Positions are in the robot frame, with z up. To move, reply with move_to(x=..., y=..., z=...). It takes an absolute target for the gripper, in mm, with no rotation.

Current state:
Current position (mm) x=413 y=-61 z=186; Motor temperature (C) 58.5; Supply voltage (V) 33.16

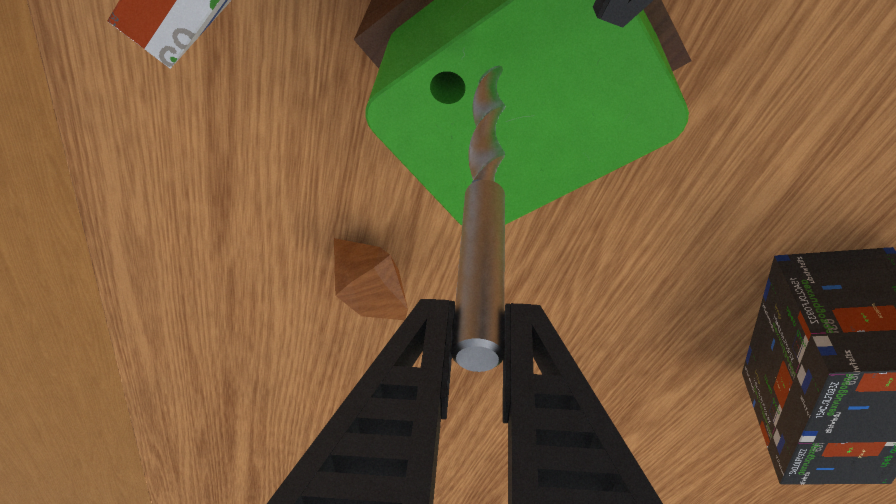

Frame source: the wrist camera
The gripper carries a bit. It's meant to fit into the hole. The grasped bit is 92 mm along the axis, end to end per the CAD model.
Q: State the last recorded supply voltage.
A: 33.16 V

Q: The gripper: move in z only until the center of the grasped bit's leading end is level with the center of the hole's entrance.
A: move_to(x=413, y=-61, z=177)
